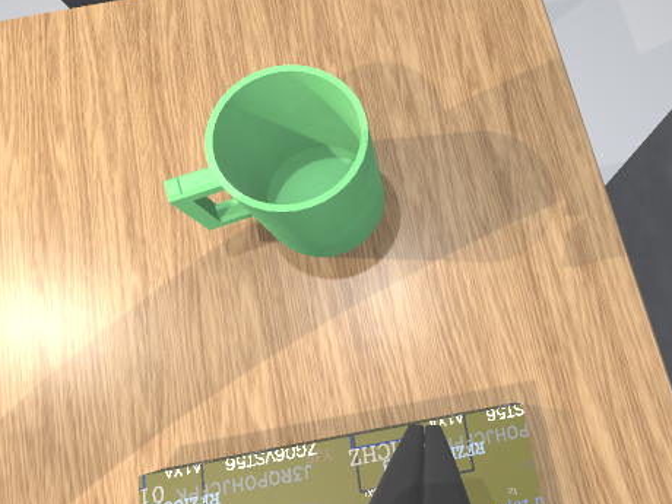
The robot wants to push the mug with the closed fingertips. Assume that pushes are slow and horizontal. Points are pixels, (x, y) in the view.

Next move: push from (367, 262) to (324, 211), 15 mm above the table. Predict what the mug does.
It slides along with almost no turn.
